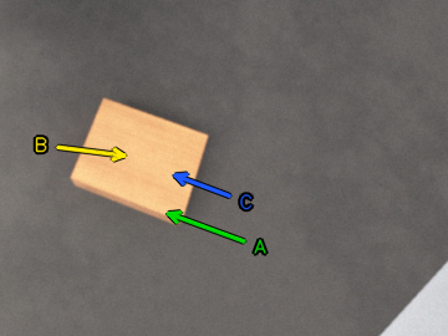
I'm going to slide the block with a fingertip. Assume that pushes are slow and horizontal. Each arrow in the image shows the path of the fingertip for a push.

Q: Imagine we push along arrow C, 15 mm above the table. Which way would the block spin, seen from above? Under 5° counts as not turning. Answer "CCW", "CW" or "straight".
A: straight
